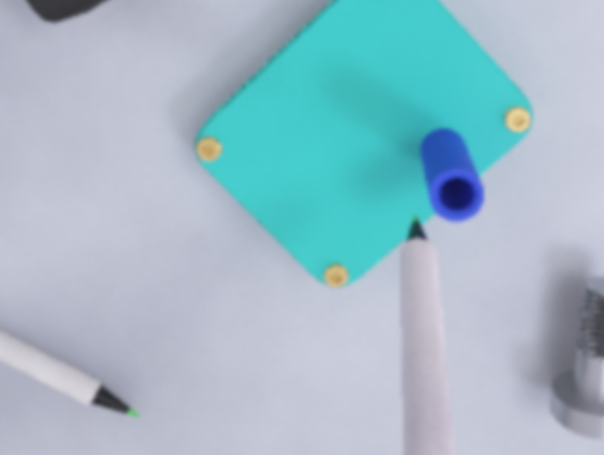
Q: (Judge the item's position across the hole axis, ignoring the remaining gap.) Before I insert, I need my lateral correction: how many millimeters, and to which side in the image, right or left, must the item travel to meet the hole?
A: 9.5 mm, right
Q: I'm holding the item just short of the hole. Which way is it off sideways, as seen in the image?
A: Left.
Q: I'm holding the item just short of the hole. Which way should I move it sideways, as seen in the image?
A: Right.
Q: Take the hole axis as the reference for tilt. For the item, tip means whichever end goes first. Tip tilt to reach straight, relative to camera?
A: 9° away from the camera.
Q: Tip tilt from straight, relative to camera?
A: 9° toward the camera.
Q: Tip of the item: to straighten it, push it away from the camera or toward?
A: Away
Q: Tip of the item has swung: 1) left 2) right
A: 2
